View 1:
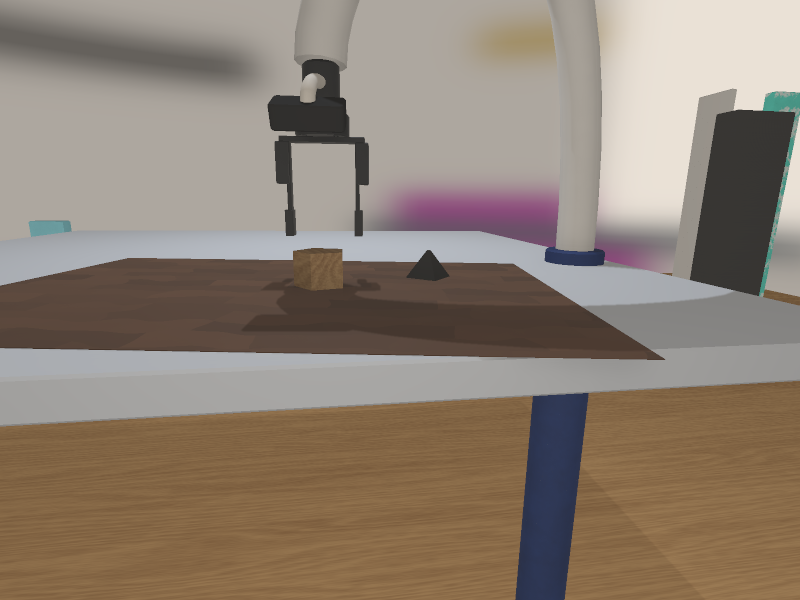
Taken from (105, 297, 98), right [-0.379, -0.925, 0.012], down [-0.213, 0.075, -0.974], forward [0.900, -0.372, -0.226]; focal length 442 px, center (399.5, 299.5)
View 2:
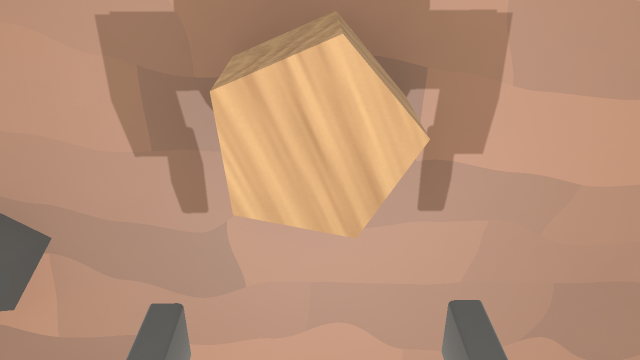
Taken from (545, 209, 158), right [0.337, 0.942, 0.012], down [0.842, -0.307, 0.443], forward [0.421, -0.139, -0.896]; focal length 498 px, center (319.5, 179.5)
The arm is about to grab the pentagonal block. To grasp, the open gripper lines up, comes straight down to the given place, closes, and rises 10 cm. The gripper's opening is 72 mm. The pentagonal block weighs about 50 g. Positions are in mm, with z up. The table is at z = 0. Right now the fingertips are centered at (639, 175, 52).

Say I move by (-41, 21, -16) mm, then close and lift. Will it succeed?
Yes

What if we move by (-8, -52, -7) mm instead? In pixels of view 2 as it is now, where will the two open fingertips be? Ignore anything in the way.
(24, 341) and (264, 339)

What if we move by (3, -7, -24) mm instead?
(188, 291) and (407, 289)

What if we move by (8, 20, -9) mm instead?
(267, 311) and (508, 308)

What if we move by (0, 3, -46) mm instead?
(224, 237) and (422, 235)

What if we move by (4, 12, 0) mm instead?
(234, 329) and (490, 326)
